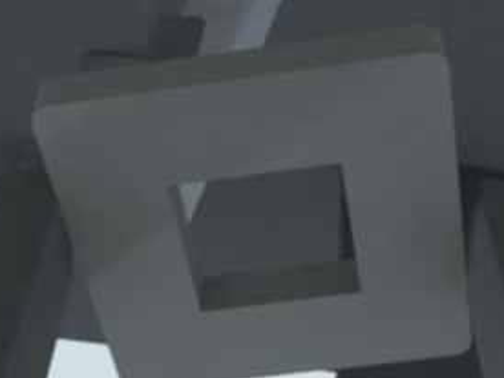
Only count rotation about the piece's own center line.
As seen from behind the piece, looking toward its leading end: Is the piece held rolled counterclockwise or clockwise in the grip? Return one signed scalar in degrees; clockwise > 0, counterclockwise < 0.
-10.0
